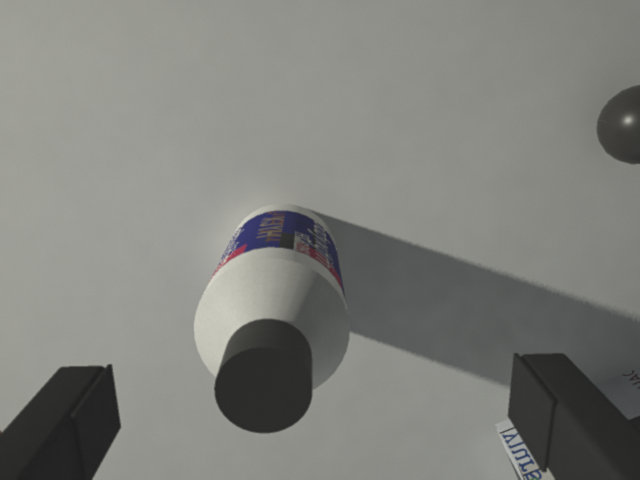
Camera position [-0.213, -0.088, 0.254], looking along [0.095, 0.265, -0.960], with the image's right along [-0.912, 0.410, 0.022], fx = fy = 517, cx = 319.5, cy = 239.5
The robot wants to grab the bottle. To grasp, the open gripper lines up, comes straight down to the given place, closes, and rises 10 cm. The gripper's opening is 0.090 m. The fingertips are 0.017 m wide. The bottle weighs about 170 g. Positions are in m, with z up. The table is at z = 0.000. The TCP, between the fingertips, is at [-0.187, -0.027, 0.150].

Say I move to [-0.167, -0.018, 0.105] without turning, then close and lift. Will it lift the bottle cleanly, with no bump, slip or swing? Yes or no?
Yes
